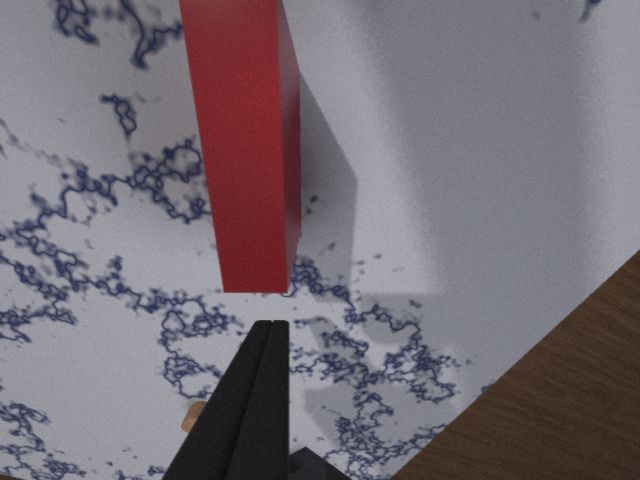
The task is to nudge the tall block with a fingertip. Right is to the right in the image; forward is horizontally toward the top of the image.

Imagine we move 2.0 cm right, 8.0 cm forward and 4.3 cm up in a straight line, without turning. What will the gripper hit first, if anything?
The tall block
